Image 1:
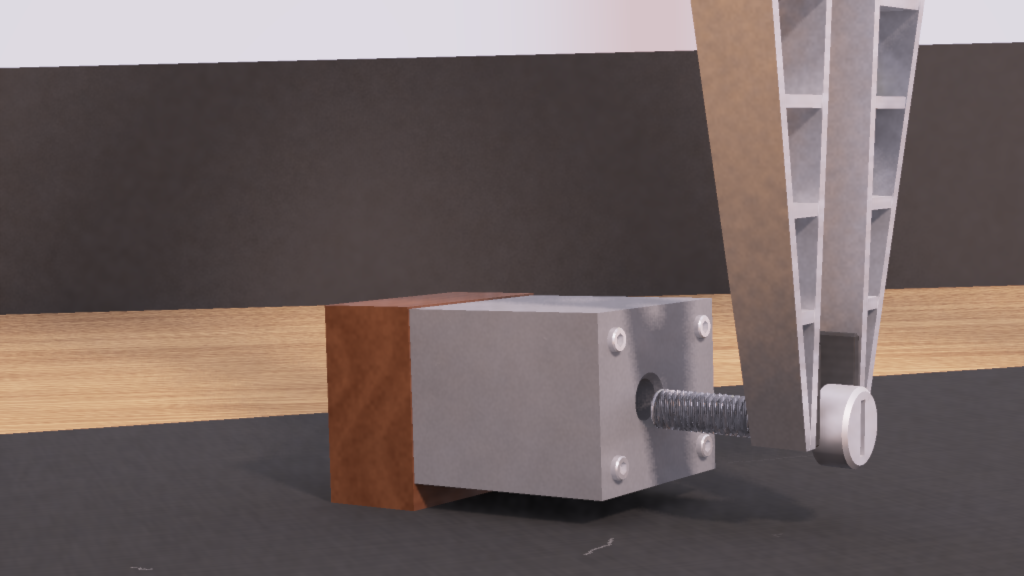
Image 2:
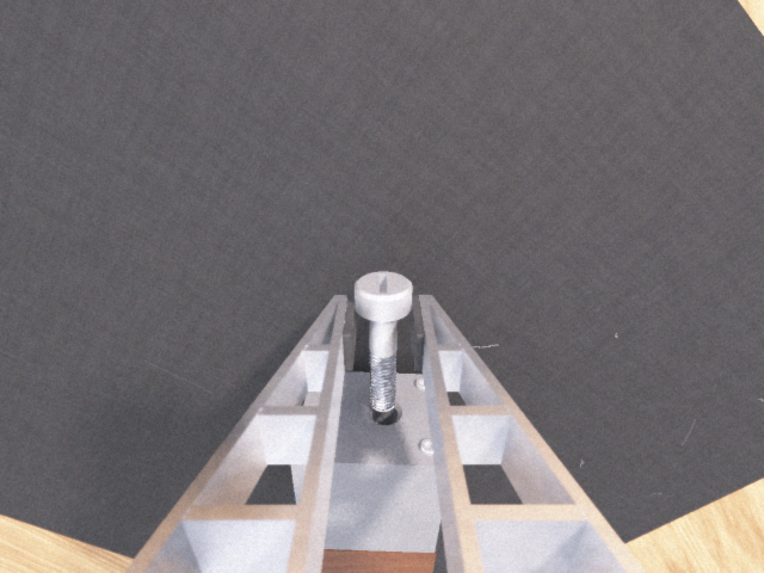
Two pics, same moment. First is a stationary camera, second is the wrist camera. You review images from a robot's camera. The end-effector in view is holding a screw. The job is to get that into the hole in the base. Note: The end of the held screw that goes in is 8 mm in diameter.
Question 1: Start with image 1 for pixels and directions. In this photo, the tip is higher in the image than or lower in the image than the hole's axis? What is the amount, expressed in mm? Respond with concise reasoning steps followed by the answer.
Tip at x=659, y=408, hole at x=649, y=399
Gap along the axis ≈ 1.8 mm
Pushed straight in, it lands at x=651, y=408
Its miss has a component of 8.0 px down in the image
Scale that way ≈ 5.11 px/mm
Offset = 8.0 / 5.11 = 1.6 mm
Answer: 1.6 mm lower

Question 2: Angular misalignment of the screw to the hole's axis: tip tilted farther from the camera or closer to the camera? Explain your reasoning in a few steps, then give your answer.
Tip at x=659, y=408
30 mm back along its center line: x=800, y=422
If it were straight, that would be at x=798, y=416
The difference has a component of 2.5 px farther from the camera
At about 2.43 px/mm, that's 2.5 / 2.43 = 1.0 mm
Its rear end leans asin(1.0 / 30) = 2° that way, so its tip points closer to the camera
Answer: Closer

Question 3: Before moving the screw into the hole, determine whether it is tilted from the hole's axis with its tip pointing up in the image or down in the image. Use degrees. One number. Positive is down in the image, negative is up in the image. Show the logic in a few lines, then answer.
Tip at x=659, y=408
30 mm back along its center line: x=800, y=422
If it were straight, that would be at x=798, y=416
The difference has a component of 5.7 px down in the image
At about 5.38 px/mm, that's 5.7 / 5.38 = 1.1 mm
Its rear end leans asin(1.1 / 30) = 2° that way, so its tip points up in the image
Answer: -2

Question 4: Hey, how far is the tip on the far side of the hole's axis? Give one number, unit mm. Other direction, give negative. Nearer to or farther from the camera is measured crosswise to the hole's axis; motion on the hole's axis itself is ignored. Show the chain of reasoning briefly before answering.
Image 1: tip at x=659, y=408, hole at x=649, y=399
Image 2: tip at x=383, y=403, hole at x=384, y=411
Let g be the gap along the axis, d the offset away from image 1's camera, and s the offset downward in image 1
s ≈ 1.6 mm
In image 1 it looks 2.0 mm out along the axis: 0.86 g + 0.52 d = 2.0
In image 2 it looks -0.7 mm across the axis (right is positive): -0.99 d + 0.12 s = -0.7
Solving: g = 1.8 mm, d = 0.9 mm
Answer: 0.9

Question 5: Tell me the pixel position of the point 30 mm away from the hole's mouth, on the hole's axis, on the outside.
x=787, y=407

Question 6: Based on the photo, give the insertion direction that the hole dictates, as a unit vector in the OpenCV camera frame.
[-0.81, -0.01, 0.58]

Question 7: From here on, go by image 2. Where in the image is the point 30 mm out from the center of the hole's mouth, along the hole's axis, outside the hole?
x=388, y=334

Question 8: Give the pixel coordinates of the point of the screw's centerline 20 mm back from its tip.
x=383, y=351

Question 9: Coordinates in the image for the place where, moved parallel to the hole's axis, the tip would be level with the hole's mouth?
x=382, y=407

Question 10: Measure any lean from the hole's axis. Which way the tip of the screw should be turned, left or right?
It should be turned to the left.

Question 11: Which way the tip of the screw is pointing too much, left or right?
It points too much to the right.
